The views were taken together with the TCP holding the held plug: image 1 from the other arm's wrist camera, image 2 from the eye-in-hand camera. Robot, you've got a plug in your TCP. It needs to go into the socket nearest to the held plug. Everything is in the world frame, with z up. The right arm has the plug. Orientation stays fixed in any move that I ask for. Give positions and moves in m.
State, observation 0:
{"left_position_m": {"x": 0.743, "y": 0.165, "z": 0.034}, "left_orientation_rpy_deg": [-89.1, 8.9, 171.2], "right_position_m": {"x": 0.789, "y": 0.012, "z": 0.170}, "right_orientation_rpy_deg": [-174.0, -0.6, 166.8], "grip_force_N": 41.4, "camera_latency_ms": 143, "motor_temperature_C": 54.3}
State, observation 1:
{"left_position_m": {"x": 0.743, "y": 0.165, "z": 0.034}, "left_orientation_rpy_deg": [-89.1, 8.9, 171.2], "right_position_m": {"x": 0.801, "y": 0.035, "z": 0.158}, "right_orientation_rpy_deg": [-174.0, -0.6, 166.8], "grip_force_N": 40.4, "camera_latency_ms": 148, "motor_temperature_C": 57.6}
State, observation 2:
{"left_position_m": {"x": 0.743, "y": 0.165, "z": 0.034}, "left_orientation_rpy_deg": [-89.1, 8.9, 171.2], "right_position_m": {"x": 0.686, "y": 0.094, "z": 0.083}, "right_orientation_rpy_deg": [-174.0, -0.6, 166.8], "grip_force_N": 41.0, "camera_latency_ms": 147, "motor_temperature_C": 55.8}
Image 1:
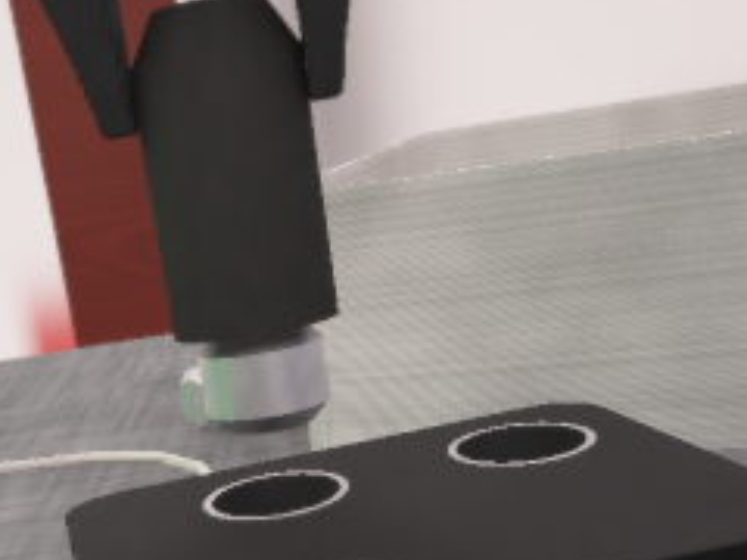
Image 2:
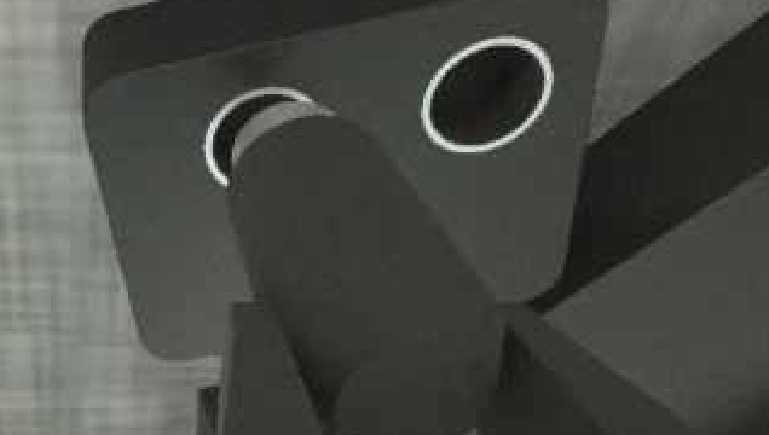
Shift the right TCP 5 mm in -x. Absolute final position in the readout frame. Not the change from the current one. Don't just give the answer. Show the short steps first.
Now at {"x": 0.686, "y": 0.094, "z": 0.083}
Move by {"x": -0.005, "y": 0.000, "z": 0.000}
x: 0.686 - 0.005 = 0.681
y: 0.094 + 0.000 = 0.094
z: 0.083 + 0.000 = 0.083
=> {"x": 0.681, "y": 0.094, "z": 0.083}
